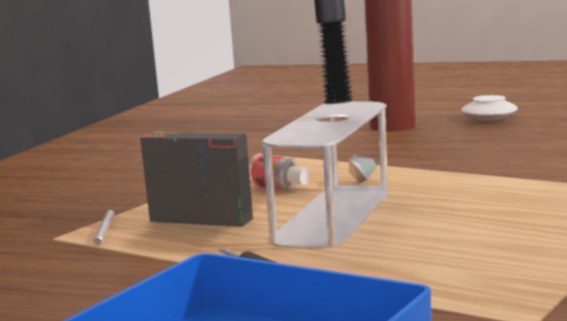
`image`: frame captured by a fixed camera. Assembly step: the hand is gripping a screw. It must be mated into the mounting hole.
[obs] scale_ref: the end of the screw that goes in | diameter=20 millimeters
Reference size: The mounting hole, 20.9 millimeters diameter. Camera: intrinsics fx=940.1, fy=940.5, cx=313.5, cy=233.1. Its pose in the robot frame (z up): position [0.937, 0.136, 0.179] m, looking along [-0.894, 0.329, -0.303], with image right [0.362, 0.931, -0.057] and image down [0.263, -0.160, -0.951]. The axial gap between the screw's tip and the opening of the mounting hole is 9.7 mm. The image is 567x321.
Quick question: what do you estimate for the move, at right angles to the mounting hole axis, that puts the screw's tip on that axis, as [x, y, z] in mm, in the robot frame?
[-0.3, -4.8, 0.0]

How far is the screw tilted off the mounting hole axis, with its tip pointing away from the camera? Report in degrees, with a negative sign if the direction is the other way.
-4.4

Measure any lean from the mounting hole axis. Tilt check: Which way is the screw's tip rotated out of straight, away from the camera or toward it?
The tip is rotated 4.4° toward the camera.

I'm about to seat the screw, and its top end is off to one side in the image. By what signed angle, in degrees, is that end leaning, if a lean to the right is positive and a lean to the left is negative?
-2.6°

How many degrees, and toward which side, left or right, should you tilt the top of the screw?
2.6 degrees, right

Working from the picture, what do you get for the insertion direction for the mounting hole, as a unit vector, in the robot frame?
[0.00, 0.00, -1.00]

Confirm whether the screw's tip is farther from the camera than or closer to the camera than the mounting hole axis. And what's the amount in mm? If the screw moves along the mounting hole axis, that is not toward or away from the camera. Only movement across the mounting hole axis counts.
Hard to tell from this view: probably between 2.0 mm closer and 13.0 mm farther. A closer look or another angle would help.
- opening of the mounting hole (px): x=332, y=118
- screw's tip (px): x=338, y=102
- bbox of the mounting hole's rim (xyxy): [316, 115, 348, 121]
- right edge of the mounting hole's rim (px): x=348, y=117
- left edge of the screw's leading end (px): x=325, y=103
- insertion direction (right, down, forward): [0.06, 0.95, 0.30]
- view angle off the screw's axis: 84.6 degrees
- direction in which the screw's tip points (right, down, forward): [0.10, 0.97, 0.23]
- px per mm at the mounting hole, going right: 1.5
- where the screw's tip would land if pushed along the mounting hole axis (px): x=339, y=117
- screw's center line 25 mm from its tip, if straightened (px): x=336, y=64
